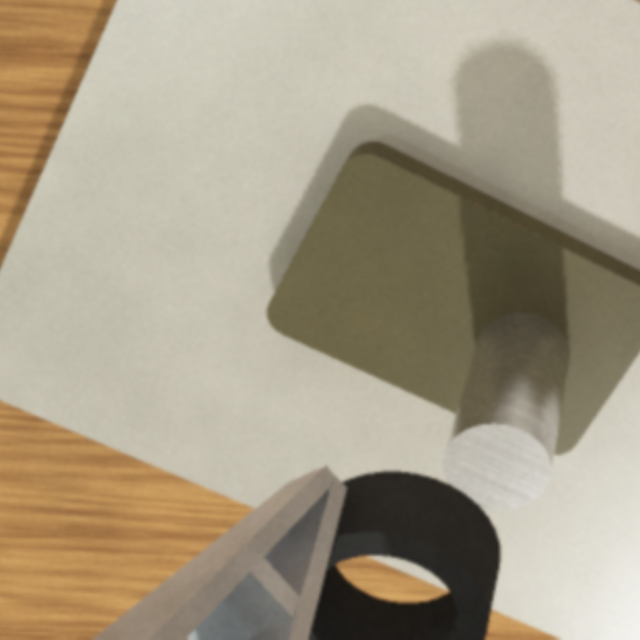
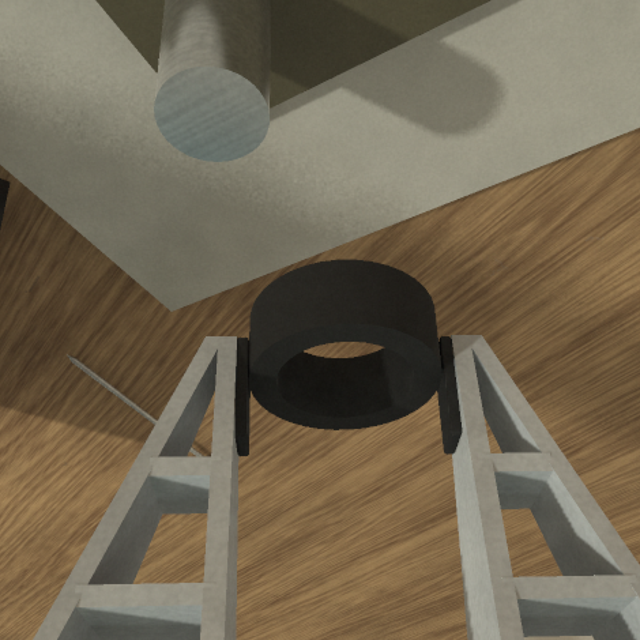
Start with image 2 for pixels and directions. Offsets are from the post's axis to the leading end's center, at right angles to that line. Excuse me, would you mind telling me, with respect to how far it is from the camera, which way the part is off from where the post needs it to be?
Too far from the camera
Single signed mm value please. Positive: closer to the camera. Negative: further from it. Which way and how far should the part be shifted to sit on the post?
3.9
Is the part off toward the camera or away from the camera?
away from the camera
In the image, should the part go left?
Yes
